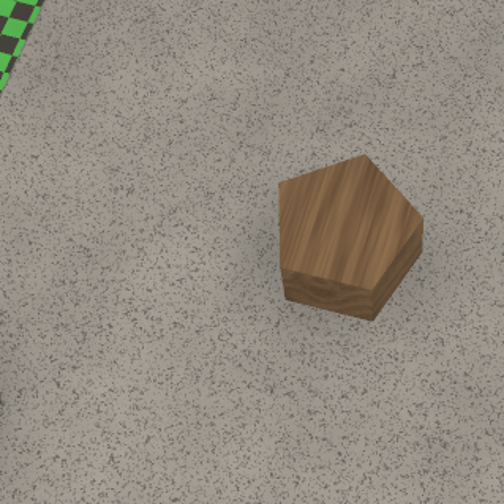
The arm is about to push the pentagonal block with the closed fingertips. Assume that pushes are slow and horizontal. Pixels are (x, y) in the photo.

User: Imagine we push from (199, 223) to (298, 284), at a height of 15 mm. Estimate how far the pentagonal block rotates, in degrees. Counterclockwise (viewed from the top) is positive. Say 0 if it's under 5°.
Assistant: 32

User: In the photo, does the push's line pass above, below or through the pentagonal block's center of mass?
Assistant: Below it

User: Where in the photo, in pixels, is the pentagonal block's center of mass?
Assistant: (345, 239)

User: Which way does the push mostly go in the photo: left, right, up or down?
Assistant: right
